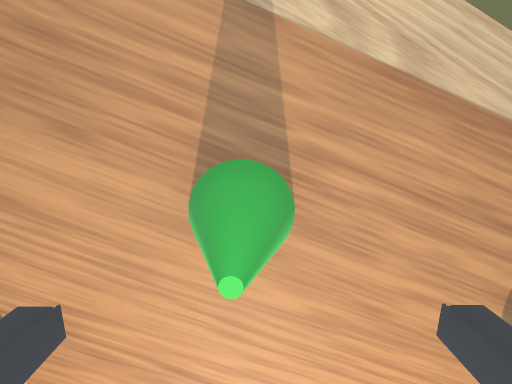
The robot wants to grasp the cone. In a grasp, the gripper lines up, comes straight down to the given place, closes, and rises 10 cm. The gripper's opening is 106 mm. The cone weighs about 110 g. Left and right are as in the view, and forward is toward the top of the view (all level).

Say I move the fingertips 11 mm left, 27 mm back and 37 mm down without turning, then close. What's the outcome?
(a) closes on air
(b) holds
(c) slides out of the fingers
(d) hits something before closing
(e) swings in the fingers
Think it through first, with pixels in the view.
Open fingertips: (109, 314) and (348, 313)
Their height above the table: 61 mm
Way in: clear.
Between the pads: nothing. They close 10 mm to the side of it.
Answer: a

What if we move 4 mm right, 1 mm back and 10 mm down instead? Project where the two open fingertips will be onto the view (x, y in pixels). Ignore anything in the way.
(99, 299) and (428, 298)

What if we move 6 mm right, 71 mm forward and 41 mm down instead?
(127, 80) and (407, 82)
